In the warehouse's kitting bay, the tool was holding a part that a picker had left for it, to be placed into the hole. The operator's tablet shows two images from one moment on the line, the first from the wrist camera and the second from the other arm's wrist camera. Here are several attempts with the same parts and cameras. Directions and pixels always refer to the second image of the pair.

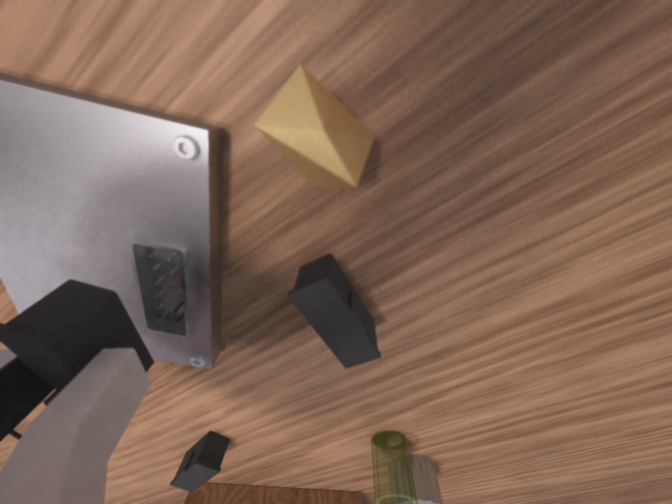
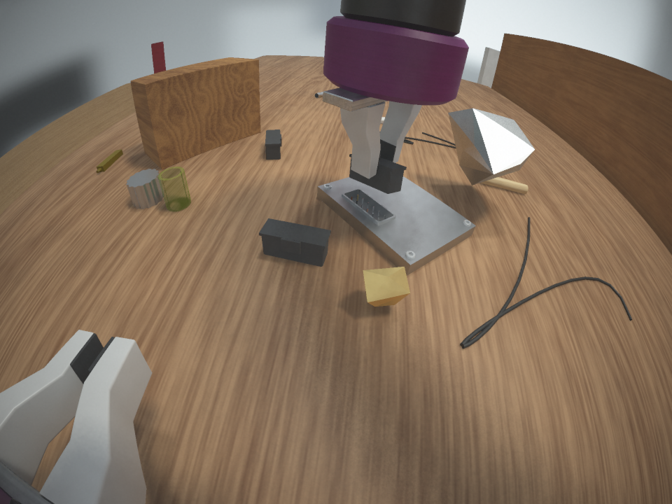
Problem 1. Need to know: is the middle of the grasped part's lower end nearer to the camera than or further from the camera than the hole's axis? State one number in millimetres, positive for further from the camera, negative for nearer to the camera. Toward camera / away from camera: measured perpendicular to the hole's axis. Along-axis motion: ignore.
5.8
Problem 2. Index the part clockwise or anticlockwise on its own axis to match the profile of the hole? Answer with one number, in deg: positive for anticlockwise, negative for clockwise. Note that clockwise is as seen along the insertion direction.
-3

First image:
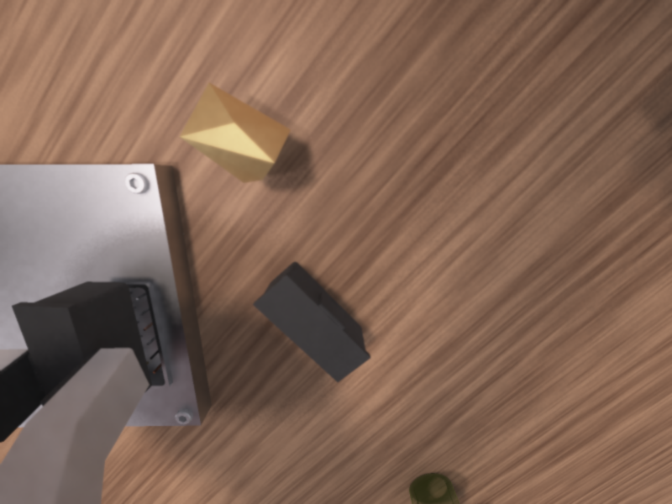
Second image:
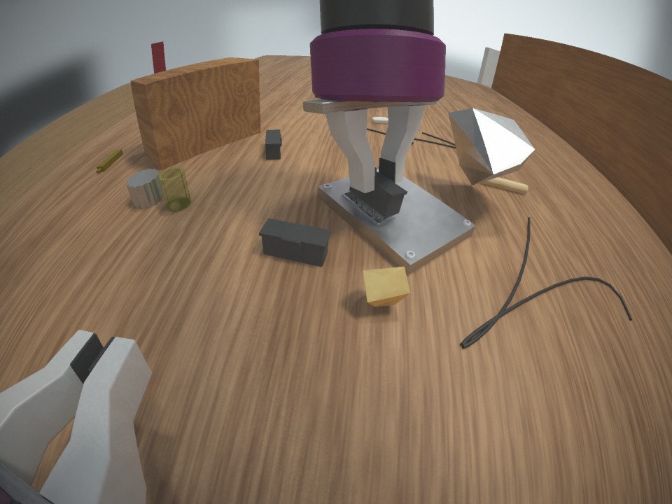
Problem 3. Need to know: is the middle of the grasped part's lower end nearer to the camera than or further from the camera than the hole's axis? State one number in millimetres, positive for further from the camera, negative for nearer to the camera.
-3.7
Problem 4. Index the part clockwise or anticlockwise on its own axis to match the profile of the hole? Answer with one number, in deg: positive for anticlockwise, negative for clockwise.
0

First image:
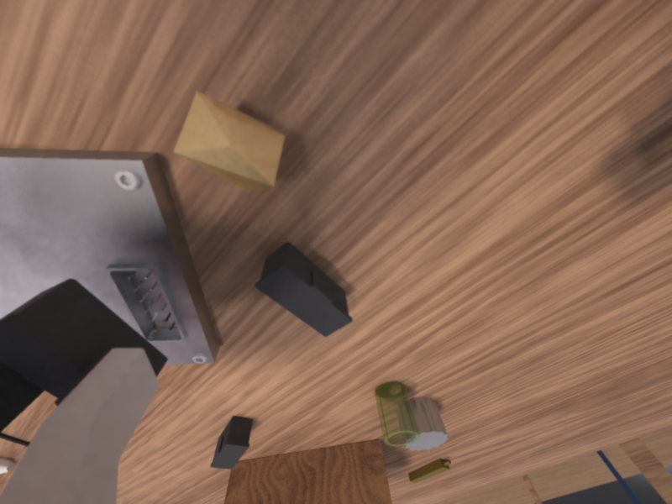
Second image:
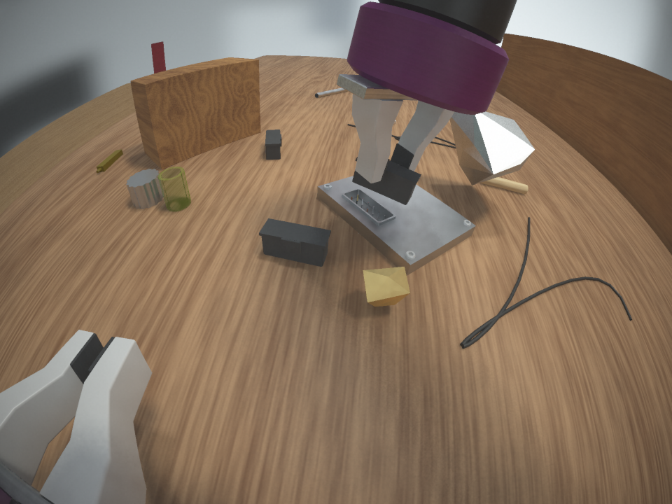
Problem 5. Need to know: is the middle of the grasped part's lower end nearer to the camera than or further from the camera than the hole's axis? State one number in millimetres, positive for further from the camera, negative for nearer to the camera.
-8.3
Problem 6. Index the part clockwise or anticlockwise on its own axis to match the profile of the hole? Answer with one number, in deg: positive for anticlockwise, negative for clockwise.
-27

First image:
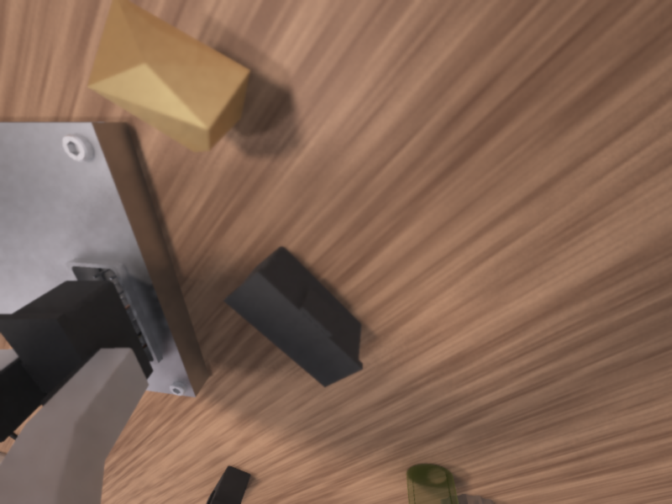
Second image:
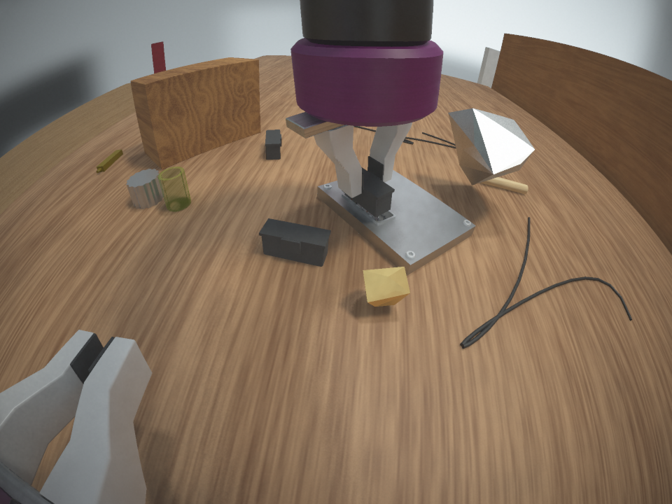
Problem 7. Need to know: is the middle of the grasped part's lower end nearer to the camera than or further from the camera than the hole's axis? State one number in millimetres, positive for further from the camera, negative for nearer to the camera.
-0.5
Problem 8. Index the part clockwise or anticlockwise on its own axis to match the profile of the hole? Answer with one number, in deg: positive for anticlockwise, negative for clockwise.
0

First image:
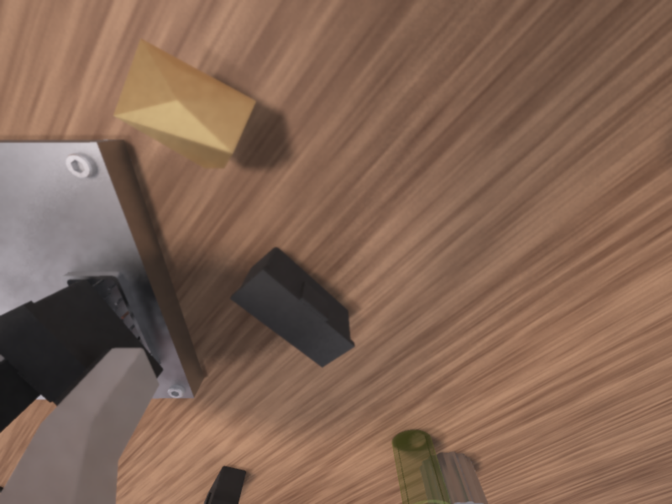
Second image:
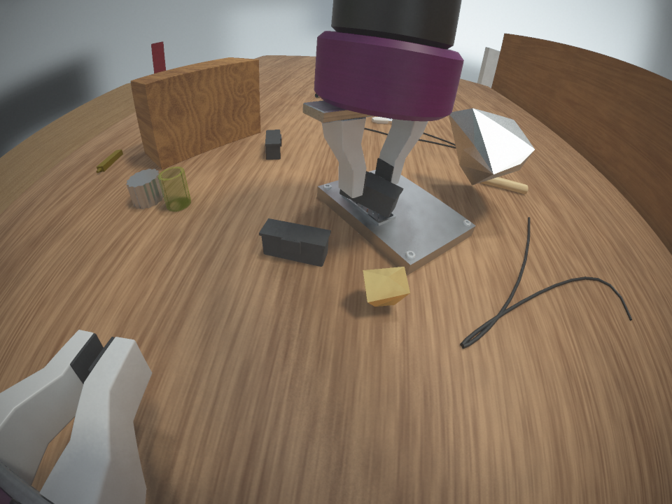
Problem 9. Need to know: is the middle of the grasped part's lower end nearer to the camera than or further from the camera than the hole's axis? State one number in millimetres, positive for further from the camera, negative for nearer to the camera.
-2.4
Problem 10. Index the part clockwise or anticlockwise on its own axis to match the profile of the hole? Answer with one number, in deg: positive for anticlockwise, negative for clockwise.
-24
